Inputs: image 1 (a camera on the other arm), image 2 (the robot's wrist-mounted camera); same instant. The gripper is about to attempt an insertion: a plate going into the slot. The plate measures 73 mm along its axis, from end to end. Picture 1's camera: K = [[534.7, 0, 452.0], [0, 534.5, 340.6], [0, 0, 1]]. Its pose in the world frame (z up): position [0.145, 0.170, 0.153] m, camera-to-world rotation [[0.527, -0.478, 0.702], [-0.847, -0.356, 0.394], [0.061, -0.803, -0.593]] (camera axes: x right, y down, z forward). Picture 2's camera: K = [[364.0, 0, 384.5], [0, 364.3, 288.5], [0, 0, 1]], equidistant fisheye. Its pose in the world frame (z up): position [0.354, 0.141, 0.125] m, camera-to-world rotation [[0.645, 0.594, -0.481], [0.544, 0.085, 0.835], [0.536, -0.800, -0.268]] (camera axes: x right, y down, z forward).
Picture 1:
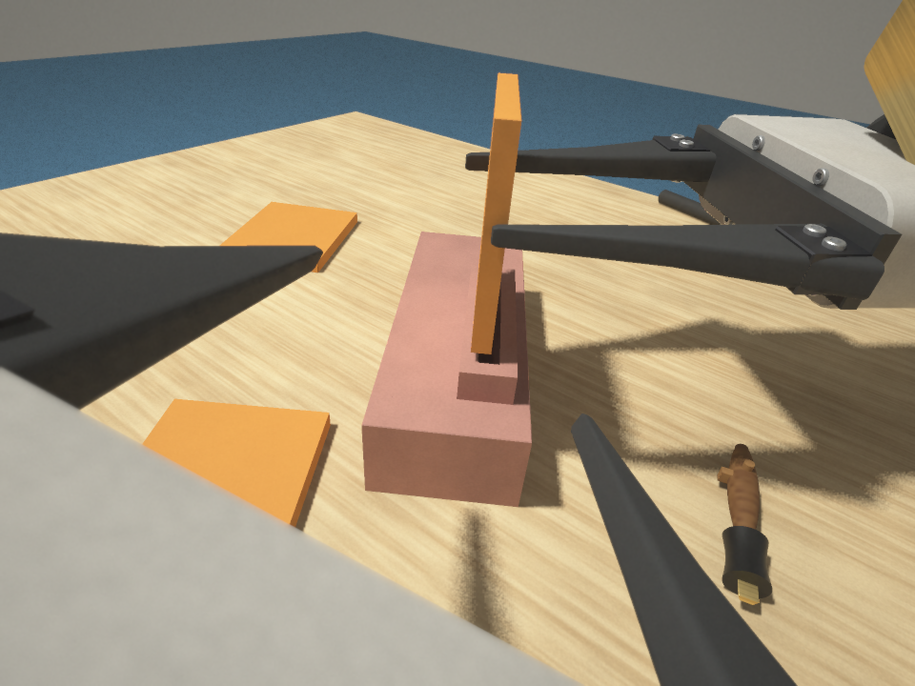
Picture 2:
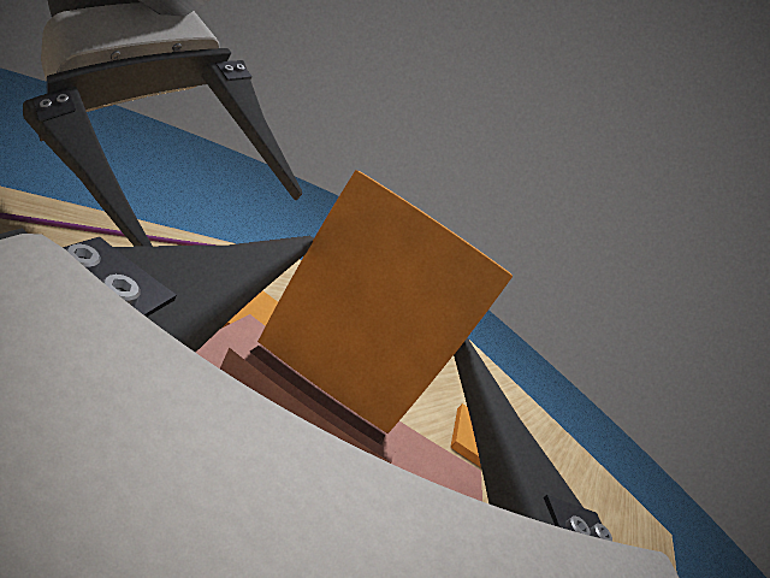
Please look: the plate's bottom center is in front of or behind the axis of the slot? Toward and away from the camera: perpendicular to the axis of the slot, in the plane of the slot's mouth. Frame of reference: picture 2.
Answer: behind
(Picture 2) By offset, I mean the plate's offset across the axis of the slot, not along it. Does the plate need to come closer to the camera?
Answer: Yes.
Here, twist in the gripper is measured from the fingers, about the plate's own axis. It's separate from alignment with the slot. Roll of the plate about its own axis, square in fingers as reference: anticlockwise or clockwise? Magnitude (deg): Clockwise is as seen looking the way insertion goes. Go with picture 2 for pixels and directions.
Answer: 10° clockwise
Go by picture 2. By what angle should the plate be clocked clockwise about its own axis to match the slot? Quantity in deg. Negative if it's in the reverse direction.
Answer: 0
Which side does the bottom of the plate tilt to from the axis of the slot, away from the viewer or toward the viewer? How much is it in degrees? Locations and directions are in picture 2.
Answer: 0°
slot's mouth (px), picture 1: (491, 313)
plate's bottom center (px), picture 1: (484, 304)
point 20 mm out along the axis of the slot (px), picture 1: (497, 265)
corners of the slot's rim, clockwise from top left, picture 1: (484, 273), (501, 274), (499, 364), (477, 362)
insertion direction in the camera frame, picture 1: [-0.06, 0.80, 0.59]
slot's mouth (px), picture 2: (317, 395)
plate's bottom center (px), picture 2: (323, 385)
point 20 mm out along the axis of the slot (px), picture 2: (342, 357)
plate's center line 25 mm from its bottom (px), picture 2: (357, 336)
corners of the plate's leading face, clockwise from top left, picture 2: (257, 341), (265, 336), (390, 425), (387, 434)
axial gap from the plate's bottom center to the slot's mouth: 3.6 mm
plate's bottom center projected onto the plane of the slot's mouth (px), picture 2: (319, 391)
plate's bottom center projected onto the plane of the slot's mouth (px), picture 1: (483, 312)
